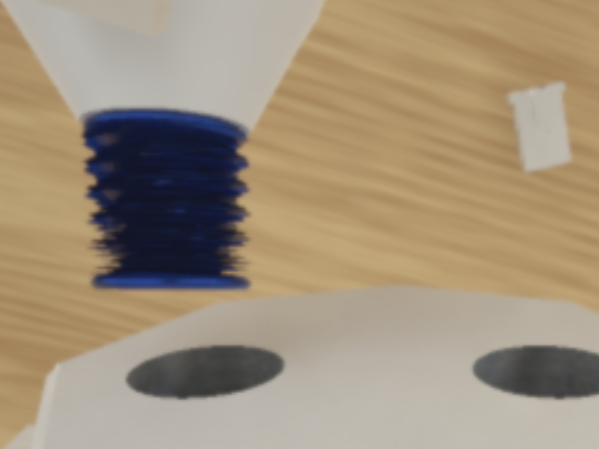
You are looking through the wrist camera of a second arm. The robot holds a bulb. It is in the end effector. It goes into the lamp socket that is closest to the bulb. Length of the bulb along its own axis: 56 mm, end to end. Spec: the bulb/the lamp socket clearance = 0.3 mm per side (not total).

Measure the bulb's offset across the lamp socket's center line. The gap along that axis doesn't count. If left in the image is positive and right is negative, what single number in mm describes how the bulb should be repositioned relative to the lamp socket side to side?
-2.5 mm
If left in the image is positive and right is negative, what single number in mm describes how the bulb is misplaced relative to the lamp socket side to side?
+2.5 mm
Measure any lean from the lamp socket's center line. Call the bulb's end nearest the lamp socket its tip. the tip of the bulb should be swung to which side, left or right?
right
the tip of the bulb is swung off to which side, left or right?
left
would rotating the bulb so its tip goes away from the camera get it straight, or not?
yes
